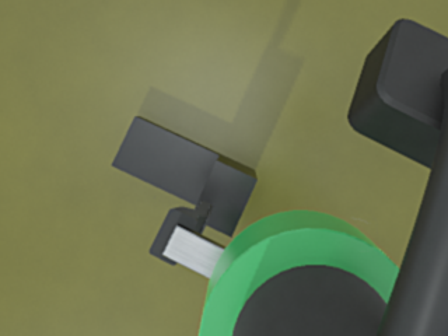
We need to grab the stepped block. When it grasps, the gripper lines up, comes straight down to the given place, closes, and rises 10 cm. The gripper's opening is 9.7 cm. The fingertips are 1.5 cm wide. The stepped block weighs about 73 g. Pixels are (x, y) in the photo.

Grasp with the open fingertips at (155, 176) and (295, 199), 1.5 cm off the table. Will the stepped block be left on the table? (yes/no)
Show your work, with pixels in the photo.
Way in: clear.
The fingers overlap it by 3.1 cm from their tips.
Width at the pads: 3.2 cm
Once gripped, the pads press on it about 5° from head-on.
Weight: about 73 g
Center of mass: (201, 178), 1.8 cm horizontally from the middle of where it's gripped
The pads can hold that.
Answer: no
